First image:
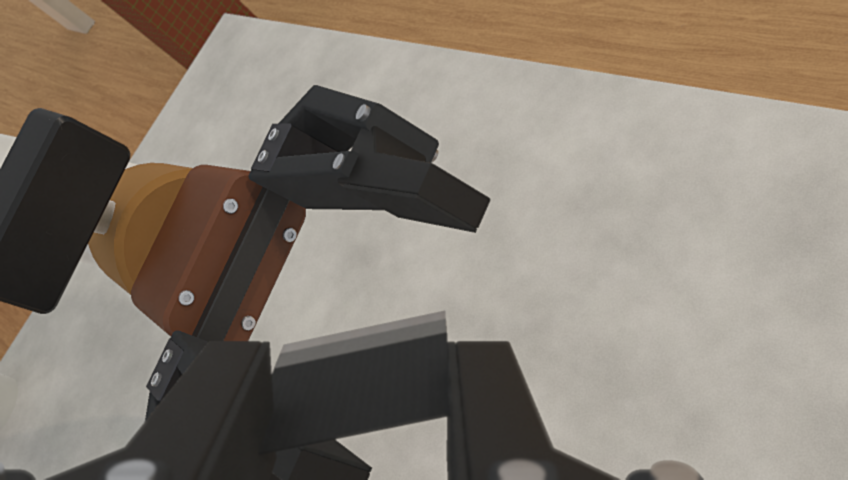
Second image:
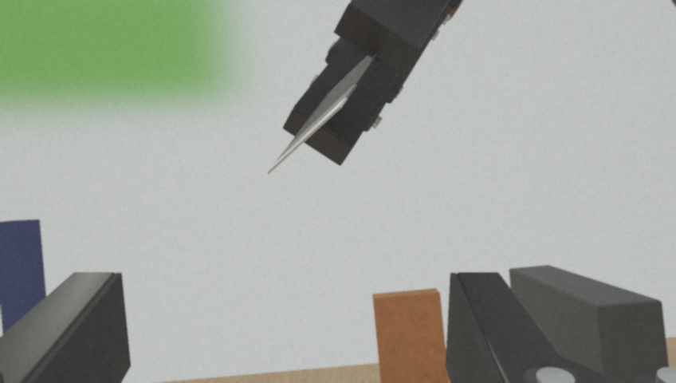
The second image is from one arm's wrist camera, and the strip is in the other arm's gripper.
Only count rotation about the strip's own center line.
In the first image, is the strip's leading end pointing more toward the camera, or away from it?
Away

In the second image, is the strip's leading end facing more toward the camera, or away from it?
Toward

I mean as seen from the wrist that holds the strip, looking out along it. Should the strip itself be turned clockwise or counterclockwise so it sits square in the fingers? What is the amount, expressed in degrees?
Clockwise, 13 degrees
